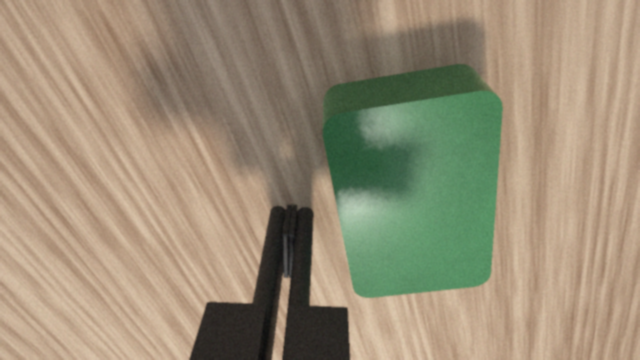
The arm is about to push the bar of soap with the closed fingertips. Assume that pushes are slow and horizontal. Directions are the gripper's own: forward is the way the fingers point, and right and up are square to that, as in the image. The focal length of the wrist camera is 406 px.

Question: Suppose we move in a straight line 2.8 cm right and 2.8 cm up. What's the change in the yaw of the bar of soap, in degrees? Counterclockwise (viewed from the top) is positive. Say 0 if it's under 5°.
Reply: -18

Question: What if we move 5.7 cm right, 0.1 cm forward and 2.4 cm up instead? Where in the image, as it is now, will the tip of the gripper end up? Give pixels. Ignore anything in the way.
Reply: (441, 183)

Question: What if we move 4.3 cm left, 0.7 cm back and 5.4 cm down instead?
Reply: (200, 320)

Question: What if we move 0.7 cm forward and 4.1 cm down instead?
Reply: (293, 280)
